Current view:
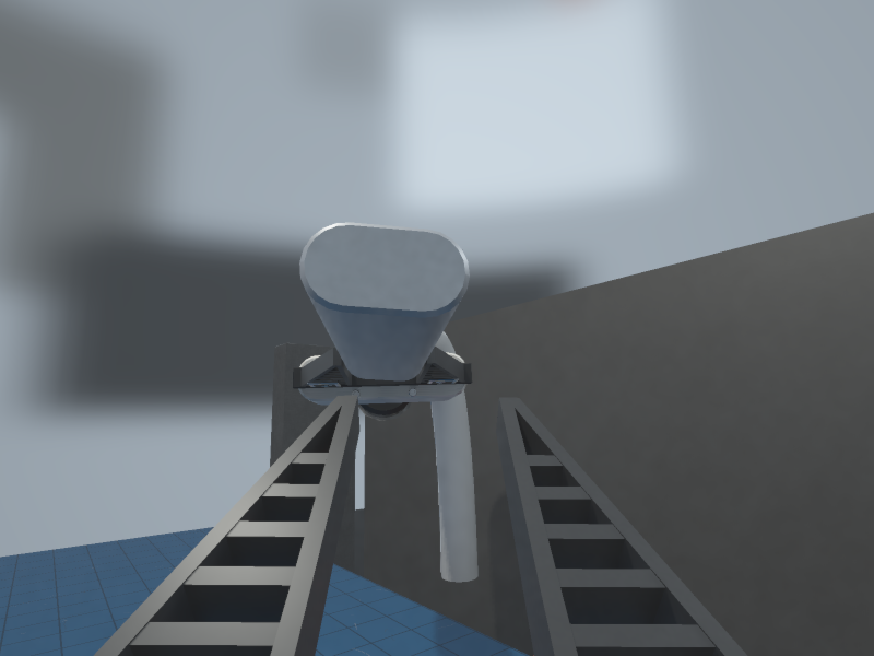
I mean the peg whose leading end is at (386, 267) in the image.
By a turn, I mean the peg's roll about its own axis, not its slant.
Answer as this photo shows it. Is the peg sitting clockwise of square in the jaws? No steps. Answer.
Yes
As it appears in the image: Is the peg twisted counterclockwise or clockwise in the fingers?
Clockwise
